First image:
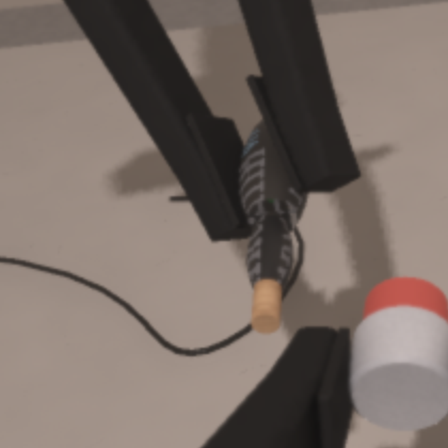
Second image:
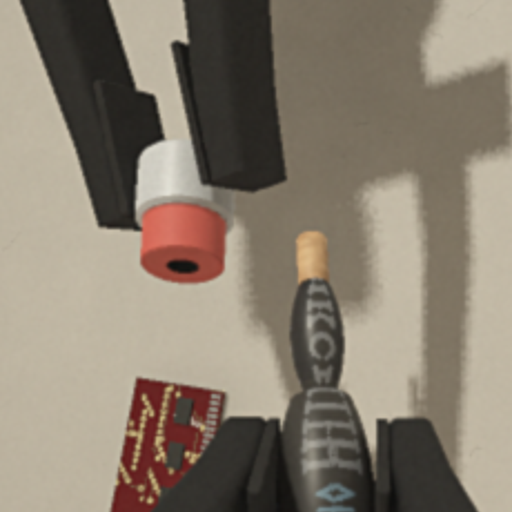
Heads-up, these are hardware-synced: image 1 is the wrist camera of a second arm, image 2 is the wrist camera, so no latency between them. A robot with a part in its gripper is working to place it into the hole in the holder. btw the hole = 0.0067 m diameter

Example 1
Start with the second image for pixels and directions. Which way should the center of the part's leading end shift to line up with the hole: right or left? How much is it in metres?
Left, 0.025 m

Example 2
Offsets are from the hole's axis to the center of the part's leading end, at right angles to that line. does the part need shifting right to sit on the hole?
no

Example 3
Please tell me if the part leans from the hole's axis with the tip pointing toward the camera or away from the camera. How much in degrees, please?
Away, 5.6°

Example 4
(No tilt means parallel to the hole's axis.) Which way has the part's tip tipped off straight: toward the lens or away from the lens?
Away from the lens, by 5.6°.

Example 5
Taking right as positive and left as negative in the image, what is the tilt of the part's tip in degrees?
-2.3°

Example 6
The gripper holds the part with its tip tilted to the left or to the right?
The tip is tilted to the left.

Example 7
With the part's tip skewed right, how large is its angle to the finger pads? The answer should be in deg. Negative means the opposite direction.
-4.8

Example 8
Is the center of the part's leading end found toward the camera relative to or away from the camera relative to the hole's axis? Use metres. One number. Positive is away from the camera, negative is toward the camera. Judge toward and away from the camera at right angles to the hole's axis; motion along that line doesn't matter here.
-0.015

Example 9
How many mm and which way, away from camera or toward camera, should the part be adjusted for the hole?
15 mm away from the camera.
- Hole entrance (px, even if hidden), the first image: (407, 308)
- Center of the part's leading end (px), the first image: (265, 324)
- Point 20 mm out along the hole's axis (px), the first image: (410, 245)
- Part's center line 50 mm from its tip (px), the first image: (275, 176)
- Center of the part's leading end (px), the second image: (311, 239)
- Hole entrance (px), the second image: (182, 266)
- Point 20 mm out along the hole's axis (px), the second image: (177, 358)
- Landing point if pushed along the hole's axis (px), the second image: (311, 237)
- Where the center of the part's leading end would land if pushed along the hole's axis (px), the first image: (265, 325)
